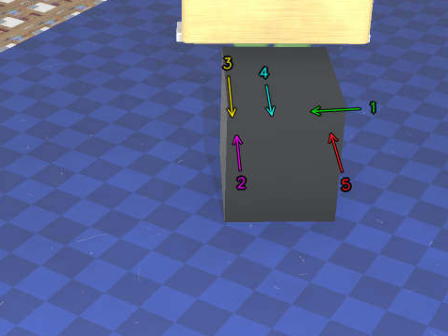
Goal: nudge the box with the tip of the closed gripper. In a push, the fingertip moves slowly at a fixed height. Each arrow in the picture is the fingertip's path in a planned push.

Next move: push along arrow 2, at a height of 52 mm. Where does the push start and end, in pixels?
From (240, 170) to (236, 136)

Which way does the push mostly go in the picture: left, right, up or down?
up

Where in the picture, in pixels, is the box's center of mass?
(276, 131)

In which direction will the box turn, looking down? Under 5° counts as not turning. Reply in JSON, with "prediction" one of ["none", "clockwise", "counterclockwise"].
{"prediction": "clockwise"}
